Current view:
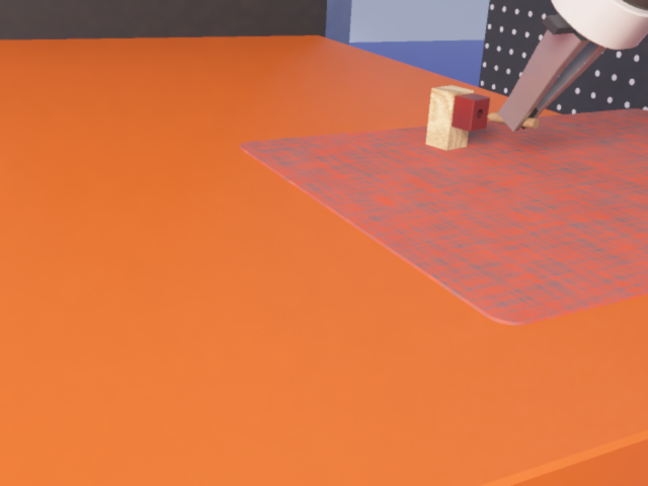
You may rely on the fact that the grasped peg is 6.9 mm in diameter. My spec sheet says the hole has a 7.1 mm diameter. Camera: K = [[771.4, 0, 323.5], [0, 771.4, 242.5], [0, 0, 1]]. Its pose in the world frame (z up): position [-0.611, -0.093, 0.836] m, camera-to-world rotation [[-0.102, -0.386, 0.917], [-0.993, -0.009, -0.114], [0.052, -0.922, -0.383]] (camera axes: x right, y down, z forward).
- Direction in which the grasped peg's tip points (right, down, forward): [-0.65, -0.24, 0.72]

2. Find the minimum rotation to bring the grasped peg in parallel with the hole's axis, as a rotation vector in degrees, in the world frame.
[3, -4, 0]
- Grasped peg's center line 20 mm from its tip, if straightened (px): [510, 122]

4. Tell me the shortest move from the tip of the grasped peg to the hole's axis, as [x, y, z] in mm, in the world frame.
[0.3, -0.5, 0.0]
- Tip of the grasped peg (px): [488, 116]

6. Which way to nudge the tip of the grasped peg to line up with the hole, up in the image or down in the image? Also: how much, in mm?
0.2 mm up

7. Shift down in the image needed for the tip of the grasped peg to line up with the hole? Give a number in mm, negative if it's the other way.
-0.2
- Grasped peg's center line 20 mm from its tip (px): [510, 119]
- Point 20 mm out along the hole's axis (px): [501, 119]
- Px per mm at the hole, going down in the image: 1.4
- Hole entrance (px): [479, 113]
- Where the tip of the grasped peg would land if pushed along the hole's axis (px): [479, 113]

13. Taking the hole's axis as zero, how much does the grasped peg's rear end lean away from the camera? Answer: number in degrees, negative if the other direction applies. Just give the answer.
-1

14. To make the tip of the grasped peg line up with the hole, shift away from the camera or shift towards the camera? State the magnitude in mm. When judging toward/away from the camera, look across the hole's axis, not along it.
0.6 mm away

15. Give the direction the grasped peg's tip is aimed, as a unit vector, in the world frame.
[0.82, 0.57, -0.08]
